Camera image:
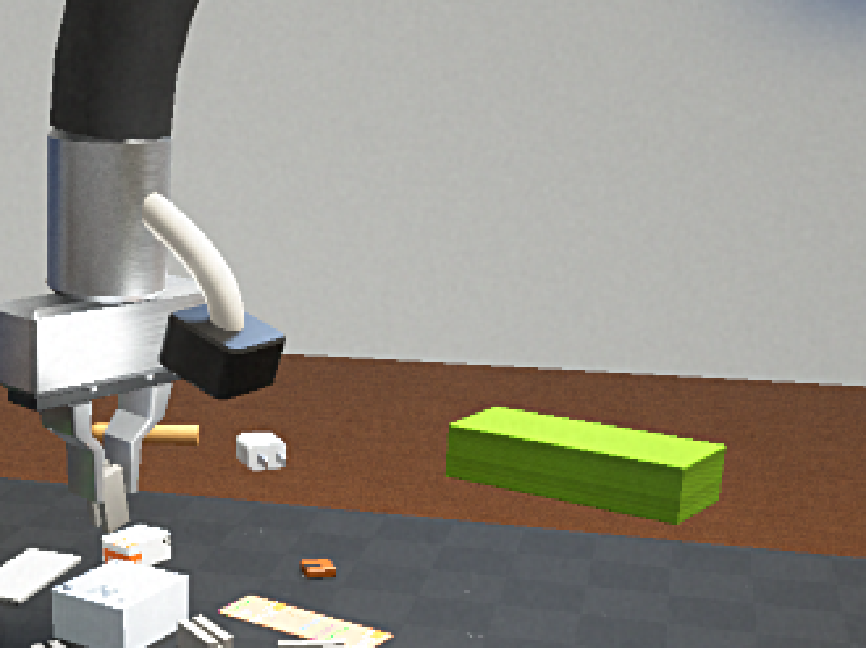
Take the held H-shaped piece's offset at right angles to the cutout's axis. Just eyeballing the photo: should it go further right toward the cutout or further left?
It should go further left.
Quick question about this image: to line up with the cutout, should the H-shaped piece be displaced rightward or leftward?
It should be displaced leftward.
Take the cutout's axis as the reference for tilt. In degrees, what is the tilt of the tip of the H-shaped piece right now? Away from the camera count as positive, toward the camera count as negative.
+18°
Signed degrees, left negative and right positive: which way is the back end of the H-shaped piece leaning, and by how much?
-6°
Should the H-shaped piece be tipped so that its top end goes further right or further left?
right
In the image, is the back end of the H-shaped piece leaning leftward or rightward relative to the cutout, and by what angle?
Leftward, 6°
